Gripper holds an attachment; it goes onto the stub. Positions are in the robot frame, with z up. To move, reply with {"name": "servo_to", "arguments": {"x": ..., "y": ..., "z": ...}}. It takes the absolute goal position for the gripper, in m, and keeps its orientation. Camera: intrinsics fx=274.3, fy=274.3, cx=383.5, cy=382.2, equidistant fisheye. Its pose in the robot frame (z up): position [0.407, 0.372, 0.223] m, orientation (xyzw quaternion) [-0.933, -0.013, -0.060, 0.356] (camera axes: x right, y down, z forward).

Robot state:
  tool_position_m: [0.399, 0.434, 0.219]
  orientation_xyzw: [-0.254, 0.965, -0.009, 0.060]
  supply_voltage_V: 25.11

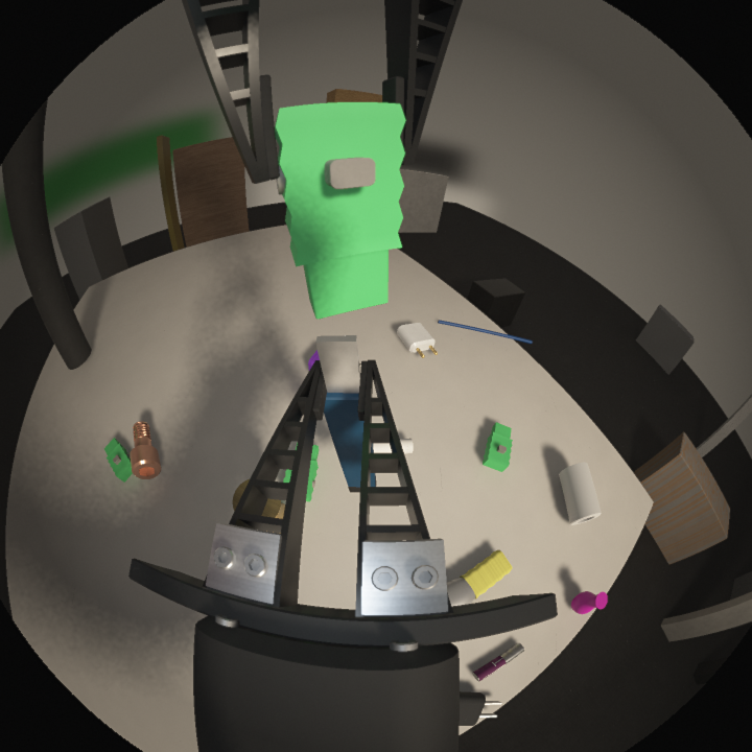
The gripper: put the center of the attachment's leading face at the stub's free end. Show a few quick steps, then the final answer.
Now at [0.399, 0.434, 0.219]
Move by [-0.003, -0.002, -0.011]
x: 0.399 - 0.003 = 0.396
y: 0.434 - 0.002 = 0.432
z: 0.219 - 0.011 = 0.208
Answer: {"name": "servo_to", "arguments": {"x": 0.396, "y": 0.432, "z": 0.208}}
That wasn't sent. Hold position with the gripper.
{"name": "servo_to", "arguments": {"x": 0.399, "y": 0.434, "z": 0.219}}
